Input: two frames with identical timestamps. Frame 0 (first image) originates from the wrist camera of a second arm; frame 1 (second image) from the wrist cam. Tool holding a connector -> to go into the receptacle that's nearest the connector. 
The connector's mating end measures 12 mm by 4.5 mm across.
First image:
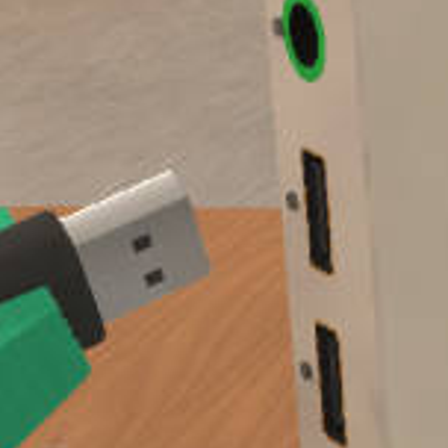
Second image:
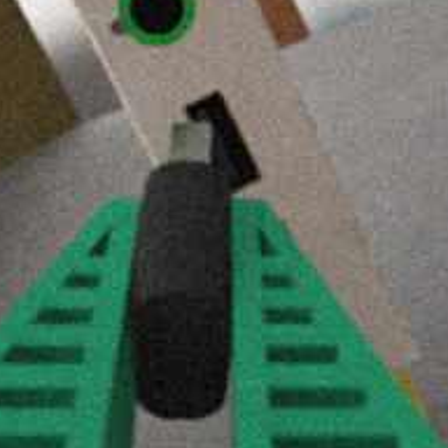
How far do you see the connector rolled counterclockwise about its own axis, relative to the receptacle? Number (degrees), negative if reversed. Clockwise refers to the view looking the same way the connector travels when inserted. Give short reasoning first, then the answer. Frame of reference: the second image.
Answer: Across its tip, its midline runs from [172, 168] to [211, 168]
Matched to the receptacle, that would run from [174, 175] to [209, 161]
So it's rolled about 25° clockwise
So: -25
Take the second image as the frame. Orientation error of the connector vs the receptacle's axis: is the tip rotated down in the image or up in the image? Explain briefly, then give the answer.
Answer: Tip at [191, 168]
30 mm back along its center line: [182, 330]
If it were straight, that would be at [200, 226]
The difference has a component of 109.8 px down in the image
At about 11.04 px/mm, that's 109.8 / 11.04 = 9.9 mm
Its back end leans asin(9.9 / 30) = 19° that way, so its tip points up in the image
So: Up
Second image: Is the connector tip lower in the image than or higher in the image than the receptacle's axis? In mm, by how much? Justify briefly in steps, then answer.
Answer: Tip at [191, 168], receptacle at [222, 143]
Gap along the axis ≈ 11.6 mm
Pushed straight in, it lands at [189, 153]
Its miss has a component of 10.4 px down in the image
Scale that way ≈ 7.81 px/mm
Offset = 10.4 / 7.81 = 1.3 mm
So: Lower, 1.3 mm
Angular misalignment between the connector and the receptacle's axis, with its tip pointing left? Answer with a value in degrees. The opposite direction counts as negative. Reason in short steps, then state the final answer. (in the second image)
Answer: Tip at [191, 168]
30 mm back along its center line: [182, 330]
If it were straight, that would be at [200, 226]
The difference has a component of 18.2 px left
At about 11.47 px/mm, that's 18.2 / 11.47 = 1.6 mm
Its back end leans asin(1.6 / 30) = 3° that way, so its tip points right
So: -3
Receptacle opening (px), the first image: [317, 212]
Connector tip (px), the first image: [193, 221]
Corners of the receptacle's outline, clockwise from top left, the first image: [301, 148], [324, 158], [333, 276], [310, 264]
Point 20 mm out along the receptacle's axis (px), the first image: [132, 257]
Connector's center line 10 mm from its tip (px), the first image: [99, 265]
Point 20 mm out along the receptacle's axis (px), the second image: [233, 168]
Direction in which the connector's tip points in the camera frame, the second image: [-0.01, -0.53, 0.85]
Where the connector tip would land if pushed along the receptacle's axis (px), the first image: [297, 197]
